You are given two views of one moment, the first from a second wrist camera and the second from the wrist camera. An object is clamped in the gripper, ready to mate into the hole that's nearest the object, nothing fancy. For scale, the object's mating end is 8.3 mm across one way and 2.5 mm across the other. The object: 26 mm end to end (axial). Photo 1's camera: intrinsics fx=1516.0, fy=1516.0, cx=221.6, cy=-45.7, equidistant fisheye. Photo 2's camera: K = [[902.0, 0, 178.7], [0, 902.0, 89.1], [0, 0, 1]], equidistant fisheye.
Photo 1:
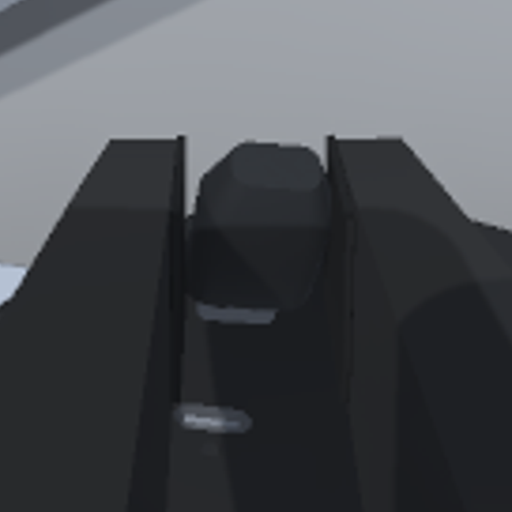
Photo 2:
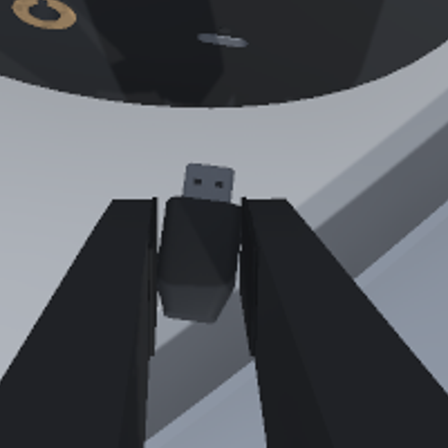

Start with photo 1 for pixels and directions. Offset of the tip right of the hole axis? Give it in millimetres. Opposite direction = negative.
-0.9
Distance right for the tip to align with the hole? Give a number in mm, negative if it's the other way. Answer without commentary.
0.9
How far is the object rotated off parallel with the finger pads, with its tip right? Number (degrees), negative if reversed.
-8
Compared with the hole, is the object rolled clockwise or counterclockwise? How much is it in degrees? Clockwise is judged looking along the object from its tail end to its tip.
Counterclockwise, 4°
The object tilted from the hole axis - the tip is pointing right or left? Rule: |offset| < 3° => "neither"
neither
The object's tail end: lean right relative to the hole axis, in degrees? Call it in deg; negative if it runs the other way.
0
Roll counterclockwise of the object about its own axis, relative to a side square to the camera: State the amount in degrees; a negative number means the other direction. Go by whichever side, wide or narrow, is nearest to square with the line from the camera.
14
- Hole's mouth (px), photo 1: (212, 418)
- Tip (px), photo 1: (235, 313)
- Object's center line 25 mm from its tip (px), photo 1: (274, 173)
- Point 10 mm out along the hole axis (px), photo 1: (224, 378)
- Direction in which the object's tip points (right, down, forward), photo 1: [-0.14, 0.70, 0.70]
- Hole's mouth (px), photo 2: (222, 40)
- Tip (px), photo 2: (210, 167)
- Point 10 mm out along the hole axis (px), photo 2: (215, 90)
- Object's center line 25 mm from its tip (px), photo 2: (190, 310)
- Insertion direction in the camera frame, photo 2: [0.14, -0.90, 0.42]
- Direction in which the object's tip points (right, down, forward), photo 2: [0.14, -0.90, 0.42]
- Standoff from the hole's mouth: 24.5 mm
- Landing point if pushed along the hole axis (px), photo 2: (227, 40)
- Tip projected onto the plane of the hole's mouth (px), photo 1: (205, 418)
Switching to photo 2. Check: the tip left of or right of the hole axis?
Right
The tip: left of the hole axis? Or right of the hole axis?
Right
